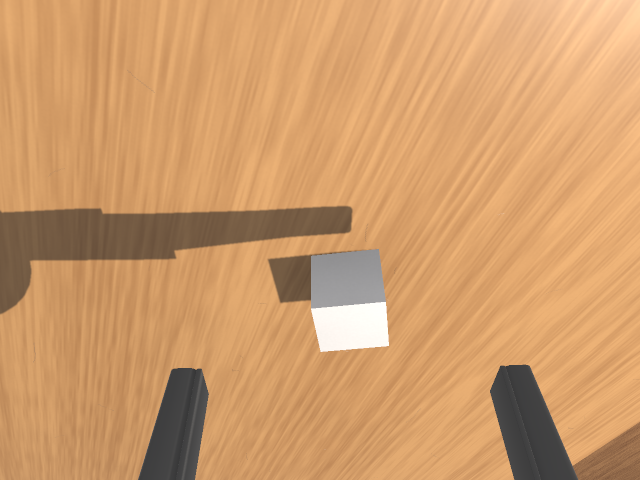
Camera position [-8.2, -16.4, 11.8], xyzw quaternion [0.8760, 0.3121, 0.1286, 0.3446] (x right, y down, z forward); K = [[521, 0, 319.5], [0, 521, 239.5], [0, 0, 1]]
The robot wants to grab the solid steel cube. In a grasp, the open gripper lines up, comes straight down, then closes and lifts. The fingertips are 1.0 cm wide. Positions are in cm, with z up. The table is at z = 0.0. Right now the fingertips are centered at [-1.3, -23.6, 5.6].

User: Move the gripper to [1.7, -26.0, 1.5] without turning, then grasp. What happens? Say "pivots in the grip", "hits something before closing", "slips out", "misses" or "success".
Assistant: success
